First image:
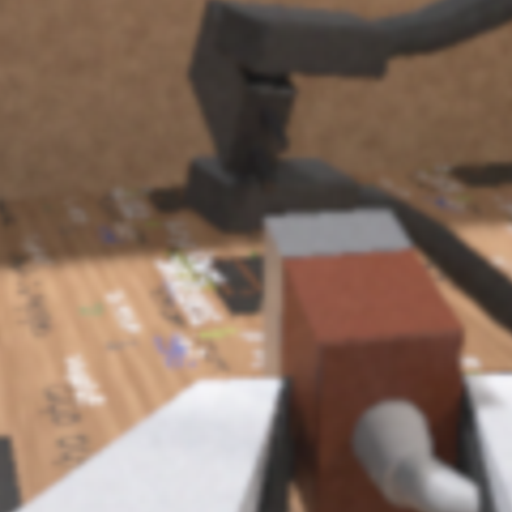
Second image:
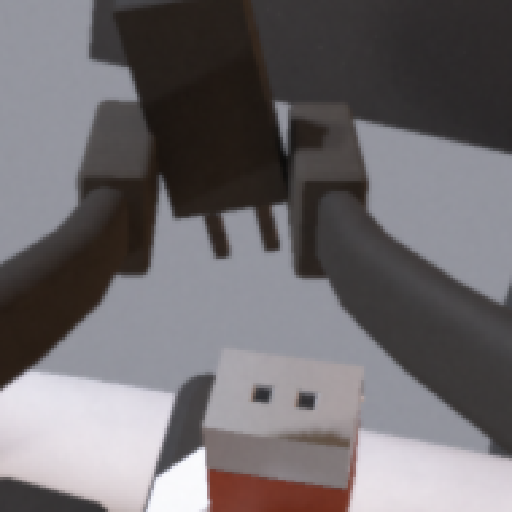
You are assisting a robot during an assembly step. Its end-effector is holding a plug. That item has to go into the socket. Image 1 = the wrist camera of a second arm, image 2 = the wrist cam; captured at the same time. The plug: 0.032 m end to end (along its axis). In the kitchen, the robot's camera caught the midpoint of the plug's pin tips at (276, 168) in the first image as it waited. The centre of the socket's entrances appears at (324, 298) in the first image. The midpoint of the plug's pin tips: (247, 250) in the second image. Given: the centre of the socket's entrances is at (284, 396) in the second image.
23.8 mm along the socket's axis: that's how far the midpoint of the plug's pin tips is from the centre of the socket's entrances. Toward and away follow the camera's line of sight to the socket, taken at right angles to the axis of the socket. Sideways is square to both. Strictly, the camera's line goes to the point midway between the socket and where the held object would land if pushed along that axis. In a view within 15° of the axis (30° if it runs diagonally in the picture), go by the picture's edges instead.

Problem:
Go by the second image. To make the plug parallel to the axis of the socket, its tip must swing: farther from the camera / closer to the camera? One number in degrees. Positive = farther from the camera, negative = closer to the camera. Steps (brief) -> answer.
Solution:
If it were straight, the plug would be seen about 42° from end-on
It's seen about 49° from end-on
Its back end leans 49 - 42 = 7° farther from the camera, so its tip points closer to the camera
=> 7

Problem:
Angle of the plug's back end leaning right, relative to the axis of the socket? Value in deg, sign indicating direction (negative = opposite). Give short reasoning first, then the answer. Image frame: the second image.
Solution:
Tip at (247, 250)
20 mm back along its center line: (205, 90)
If it were straight, that would be at (243, 101)
The difference has a component of 37.9 px left
At about 10.97 px/mm, that's 37.9 / 10.97 = 3.5 mm
Its back end leans asin(3.5 / 20) = 10° that way, so its tip points right
=> -10

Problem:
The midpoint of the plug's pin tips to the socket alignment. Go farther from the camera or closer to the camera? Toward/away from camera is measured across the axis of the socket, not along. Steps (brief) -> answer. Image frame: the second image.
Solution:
The second image: tip at (247, 250), socket at (284, 396)
The first image: tip at (276, 168), socket at (324, 298)
Let g be the gap along the axis, d the offset away from the second image's camera, and s the offset to the right in the second image
s ≈ -3.7 mm
In the second image it looks 14.8 mm out along the axis: 0.58 g + 0.81 d + 0.02 s = 14.8
In the first image it looks 1.2 mm across the axis (right is positive): -0.81 d - 0.58 s = 1.2
Solving: g = 24.0 mm, d = 1.2 mm
=> Closer

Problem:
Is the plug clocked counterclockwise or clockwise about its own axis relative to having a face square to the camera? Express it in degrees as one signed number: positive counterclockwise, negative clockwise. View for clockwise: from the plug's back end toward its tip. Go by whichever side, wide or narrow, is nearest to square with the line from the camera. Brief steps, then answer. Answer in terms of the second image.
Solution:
Across its tip, its midline runs from (215, 254) to (279, 245)
Square to the camera, that would run from (215, 258) to (279, 241)
So it's rolled about 10° clockwise
=> -10

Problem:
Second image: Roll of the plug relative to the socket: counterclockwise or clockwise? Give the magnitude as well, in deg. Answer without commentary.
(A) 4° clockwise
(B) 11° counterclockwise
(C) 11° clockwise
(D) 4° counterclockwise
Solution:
B

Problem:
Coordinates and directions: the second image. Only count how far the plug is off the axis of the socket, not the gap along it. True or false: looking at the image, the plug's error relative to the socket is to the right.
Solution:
False

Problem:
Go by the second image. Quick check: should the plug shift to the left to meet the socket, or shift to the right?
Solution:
It should shift to the right.
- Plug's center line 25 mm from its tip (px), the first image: (229, 63)
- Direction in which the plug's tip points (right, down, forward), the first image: [0.30, 0.38, -0.87]
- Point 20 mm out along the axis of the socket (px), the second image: (284, 282)
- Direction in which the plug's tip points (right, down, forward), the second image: [0.21, 0.81, 0.55]
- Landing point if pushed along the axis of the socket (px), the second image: (251, 388)
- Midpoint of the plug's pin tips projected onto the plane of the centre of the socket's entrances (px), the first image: (321, 259)

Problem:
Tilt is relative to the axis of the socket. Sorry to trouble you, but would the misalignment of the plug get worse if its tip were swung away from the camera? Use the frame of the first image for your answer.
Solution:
Yes

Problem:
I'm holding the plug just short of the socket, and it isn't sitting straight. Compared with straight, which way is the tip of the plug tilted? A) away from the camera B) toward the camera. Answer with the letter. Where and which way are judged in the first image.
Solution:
A
